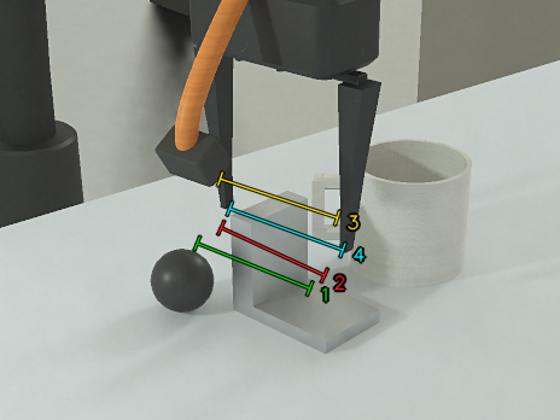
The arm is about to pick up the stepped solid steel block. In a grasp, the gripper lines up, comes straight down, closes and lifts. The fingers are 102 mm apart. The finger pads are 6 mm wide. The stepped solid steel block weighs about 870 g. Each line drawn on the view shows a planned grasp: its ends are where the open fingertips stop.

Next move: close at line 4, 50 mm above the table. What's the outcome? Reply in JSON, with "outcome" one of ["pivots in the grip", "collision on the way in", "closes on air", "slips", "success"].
{"outcome": "success"}
